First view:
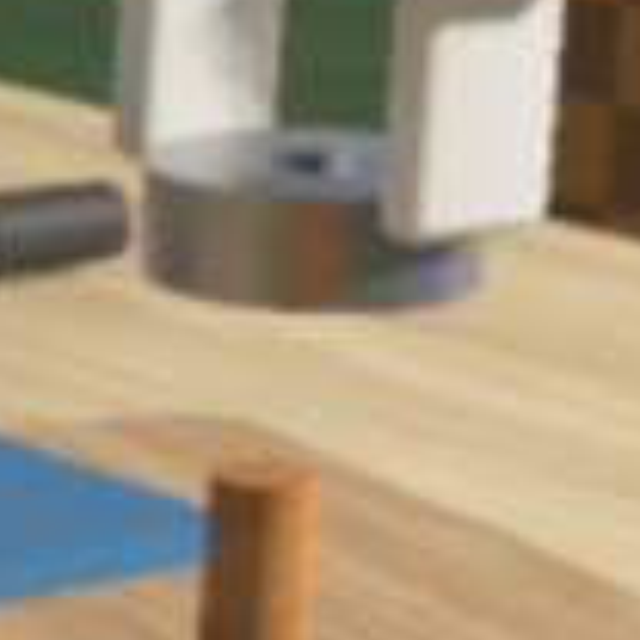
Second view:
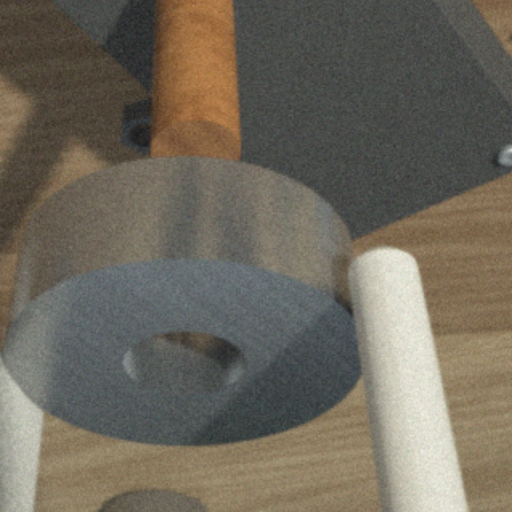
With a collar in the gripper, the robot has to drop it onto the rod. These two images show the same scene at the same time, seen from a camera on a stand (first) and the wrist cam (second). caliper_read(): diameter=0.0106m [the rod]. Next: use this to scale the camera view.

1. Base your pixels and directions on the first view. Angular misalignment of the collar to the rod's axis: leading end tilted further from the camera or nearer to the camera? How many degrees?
0°
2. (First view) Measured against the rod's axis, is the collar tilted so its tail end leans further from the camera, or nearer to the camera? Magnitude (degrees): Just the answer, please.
0°
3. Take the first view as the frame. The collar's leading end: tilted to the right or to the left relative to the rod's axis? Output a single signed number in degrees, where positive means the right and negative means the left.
1
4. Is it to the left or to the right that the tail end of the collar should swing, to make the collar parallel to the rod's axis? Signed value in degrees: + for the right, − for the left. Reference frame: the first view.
1
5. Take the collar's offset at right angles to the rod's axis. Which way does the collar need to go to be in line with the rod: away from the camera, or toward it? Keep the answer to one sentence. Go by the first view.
It needs to go toward the camera.
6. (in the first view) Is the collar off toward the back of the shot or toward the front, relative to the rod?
Toward the back
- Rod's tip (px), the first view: [263, 472]
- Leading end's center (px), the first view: [312, 275]
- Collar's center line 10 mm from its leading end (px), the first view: [316, 175]
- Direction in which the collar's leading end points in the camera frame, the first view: [-0.07, 0.98, 0.18]
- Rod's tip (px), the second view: [195, 151]
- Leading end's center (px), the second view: [185, 263]
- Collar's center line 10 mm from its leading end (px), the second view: [185, 352]
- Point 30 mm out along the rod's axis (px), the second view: [198, 382]
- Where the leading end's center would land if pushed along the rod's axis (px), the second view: [185, 125]
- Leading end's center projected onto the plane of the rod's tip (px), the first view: [297, 466]
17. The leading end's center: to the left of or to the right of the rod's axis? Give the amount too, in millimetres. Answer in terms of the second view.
1.2 mm left
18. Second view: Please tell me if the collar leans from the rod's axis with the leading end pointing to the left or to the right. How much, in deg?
1° right
